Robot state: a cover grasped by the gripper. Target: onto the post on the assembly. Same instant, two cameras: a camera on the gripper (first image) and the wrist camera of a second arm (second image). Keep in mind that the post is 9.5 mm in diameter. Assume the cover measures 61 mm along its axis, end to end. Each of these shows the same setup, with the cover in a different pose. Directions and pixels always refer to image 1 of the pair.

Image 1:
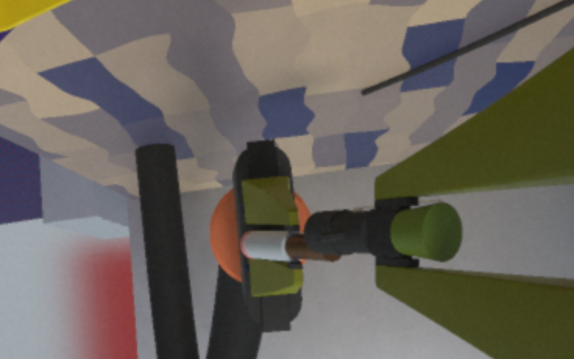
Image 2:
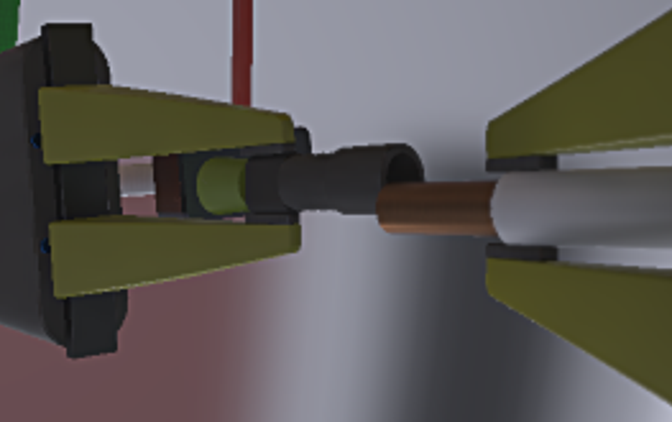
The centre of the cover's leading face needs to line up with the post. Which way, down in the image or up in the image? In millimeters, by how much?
down, 5.0 mm
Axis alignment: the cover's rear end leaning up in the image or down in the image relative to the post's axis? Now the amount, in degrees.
0°
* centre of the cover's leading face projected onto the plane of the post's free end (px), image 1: x=318, y=232

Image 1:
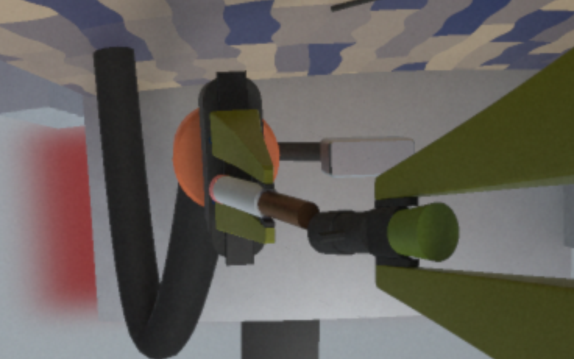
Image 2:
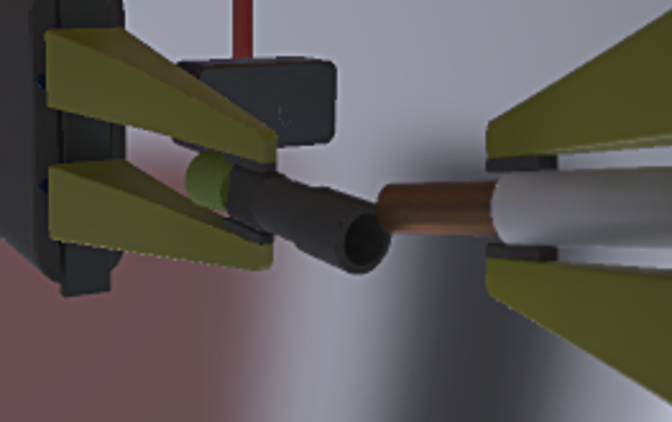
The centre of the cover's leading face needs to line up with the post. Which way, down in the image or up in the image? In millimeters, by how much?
up, 3.5 mm
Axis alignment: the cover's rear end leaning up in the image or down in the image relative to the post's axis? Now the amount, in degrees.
up, 9°
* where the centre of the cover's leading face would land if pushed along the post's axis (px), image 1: x=320, y=231

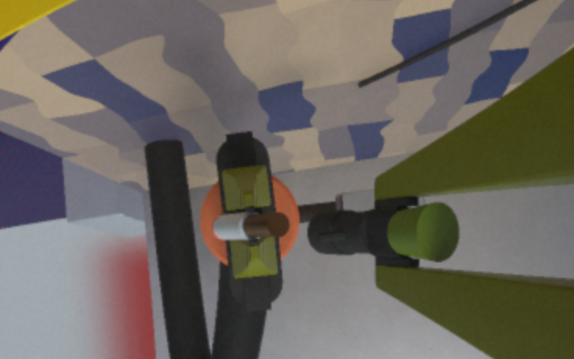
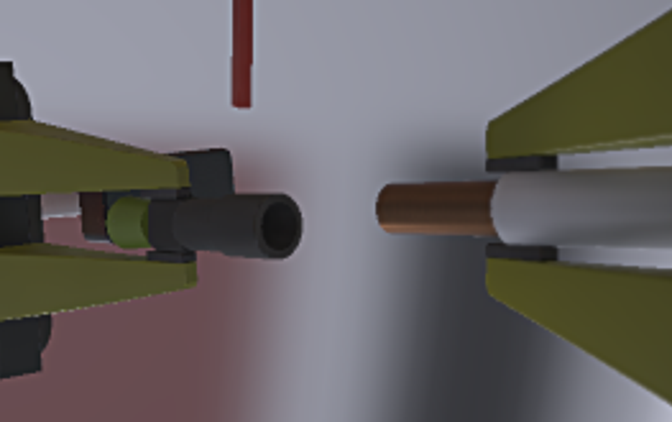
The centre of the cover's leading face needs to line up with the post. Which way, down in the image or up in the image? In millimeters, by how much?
up, 3.2 mm
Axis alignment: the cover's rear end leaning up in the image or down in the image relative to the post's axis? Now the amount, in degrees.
0°
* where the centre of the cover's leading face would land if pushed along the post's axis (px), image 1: x=291, y=232

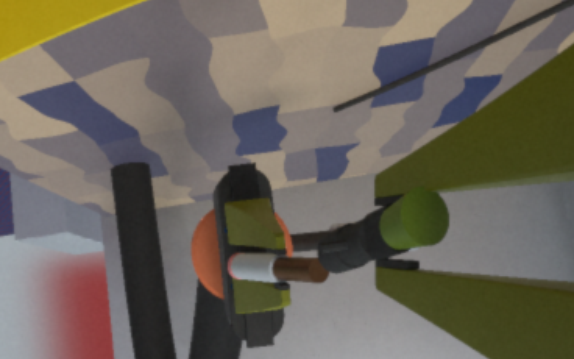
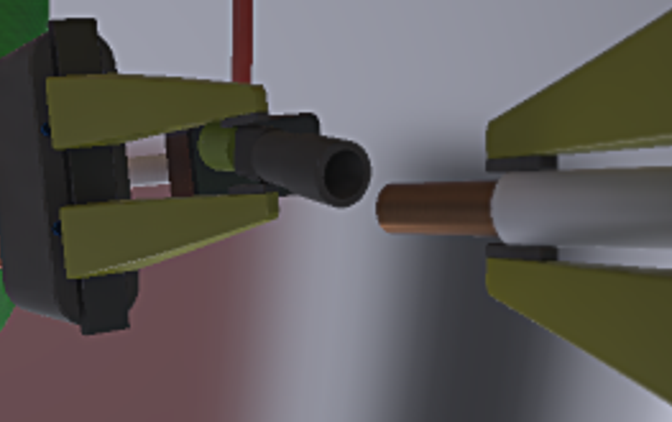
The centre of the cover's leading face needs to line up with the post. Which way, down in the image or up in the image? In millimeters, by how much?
down, 6.3 mm
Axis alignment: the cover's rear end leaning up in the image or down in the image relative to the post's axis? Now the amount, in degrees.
up, 8°
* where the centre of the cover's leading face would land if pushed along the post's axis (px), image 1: x=310, y=252
